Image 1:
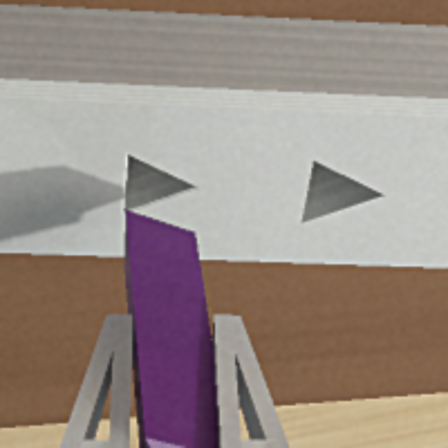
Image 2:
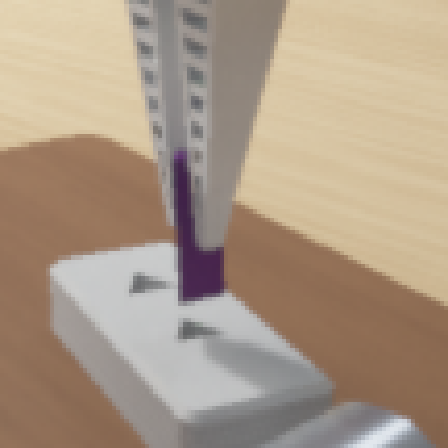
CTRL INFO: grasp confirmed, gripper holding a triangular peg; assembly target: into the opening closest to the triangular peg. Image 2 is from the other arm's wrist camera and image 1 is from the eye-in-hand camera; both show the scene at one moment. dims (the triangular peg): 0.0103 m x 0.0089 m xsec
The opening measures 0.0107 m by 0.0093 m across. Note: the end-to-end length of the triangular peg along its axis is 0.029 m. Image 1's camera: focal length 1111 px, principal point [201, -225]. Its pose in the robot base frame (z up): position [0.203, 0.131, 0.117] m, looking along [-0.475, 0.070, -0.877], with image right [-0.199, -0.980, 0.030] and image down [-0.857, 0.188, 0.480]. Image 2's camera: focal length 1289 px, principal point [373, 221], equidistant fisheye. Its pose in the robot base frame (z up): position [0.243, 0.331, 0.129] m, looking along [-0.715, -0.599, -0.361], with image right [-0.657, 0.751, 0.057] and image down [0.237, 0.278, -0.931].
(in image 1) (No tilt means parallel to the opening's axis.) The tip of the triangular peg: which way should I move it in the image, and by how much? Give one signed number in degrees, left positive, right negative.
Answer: -6°
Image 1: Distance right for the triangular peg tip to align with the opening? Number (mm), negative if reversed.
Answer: 0.1
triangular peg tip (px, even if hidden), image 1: [148, 232]
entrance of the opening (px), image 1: [149, 186]
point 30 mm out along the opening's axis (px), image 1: [146, 411]
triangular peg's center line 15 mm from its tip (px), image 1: [160, 343]
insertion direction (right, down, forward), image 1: [-0.03, -0.48, 0.88]
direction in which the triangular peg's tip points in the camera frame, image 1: [-0.13, -0.48, 0.86]
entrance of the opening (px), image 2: [195, 330]
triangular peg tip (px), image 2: [195, 297]
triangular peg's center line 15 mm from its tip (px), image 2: [192, 223]
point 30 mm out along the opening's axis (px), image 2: [195, 186]
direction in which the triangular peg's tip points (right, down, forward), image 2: [0.00, 0.96, 0.28]
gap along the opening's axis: 7.1 mm
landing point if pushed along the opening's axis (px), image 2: [195, 330]
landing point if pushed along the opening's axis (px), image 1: [148, 186]
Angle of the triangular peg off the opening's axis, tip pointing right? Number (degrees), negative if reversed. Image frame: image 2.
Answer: 2
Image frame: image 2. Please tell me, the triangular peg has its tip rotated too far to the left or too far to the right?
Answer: Too far to the right.
